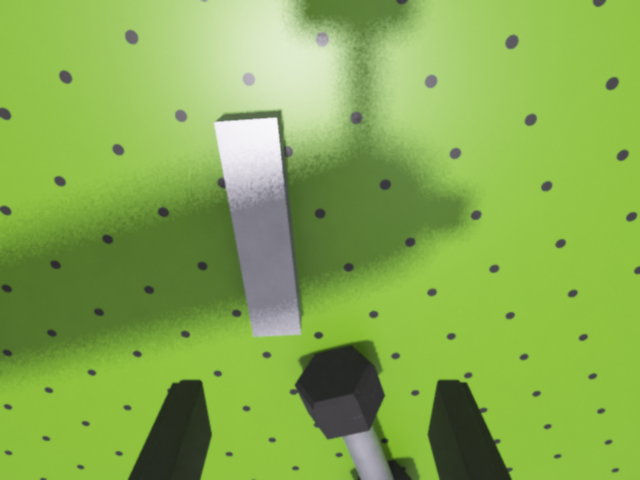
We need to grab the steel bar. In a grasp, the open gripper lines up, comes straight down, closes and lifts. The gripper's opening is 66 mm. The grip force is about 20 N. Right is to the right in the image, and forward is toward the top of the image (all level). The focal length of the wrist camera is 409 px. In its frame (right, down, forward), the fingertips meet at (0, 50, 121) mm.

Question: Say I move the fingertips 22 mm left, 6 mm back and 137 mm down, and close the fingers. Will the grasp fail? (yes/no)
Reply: no
